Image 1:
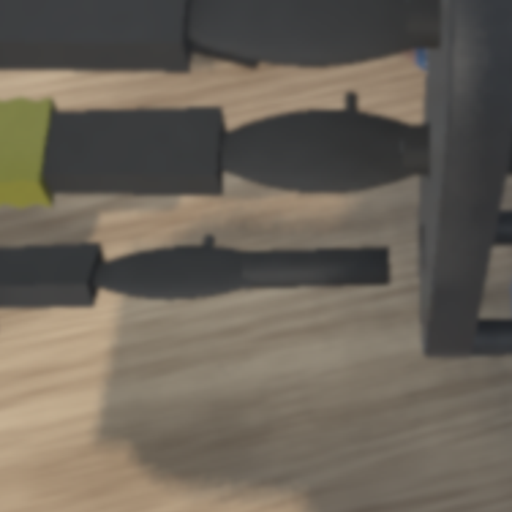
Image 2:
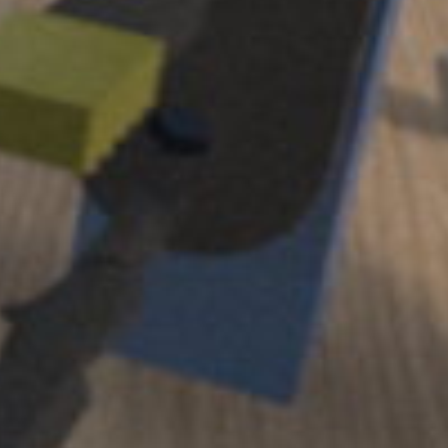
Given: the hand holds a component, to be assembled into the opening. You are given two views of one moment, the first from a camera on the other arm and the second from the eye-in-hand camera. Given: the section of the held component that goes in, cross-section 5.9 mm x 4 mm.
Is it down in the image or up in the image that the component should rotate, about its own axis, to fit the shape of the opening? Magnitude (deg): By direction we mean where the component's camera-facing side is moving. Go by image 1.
Down, 23 degrees

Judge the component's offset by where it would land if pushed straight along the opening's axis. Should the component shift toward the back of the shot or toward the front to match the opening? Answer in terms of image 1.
Toward the front

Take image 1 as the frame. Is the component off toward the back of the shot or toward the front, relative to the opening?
Toward the back

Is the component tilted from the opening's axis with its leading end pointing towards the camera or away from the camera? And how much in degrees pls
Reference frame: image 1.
Towards, 1 degree

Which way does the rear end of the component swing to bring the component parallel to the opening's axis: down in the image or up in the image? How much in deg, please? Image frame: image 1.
Up, 1 degree

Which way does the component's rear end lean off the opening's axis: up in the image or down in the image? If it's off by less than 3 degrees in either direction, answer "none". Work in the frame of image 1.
none
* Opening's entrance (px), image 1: (422, 244)
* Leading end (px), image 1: (390, 265)
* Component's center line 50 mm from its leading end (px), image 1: (21, 276)
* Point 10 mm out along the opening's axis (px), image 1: (345, 244)
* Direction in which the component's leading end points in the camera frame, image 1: [1.00, -0.03, -0.01]
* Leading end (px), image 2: (158, 196)
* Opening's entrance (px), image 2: (177, 134)
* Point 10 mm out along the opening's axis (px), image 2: (151, 167)
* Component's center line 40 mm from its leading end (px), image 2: (29, 384)
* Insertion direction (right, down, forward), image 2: [0.36, -0.35, 0.86]
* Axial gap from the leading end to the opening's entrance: 0.42 cm
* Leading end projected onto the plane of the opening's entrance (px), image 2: (169, 182)
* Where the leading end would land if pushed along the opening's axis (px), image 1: (420, 265)

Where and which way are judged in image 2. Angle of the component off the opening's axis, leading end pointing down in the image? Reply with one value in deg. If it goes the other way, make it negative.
-2

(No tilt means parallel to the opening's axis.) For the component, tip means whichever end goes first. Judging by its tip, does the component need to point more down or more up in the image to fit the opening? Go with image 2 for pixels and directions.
down

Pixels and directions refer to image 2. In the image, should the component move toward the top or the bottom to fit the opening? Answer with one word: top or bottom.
top

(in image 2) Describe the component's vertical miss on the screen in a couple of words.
Too far down
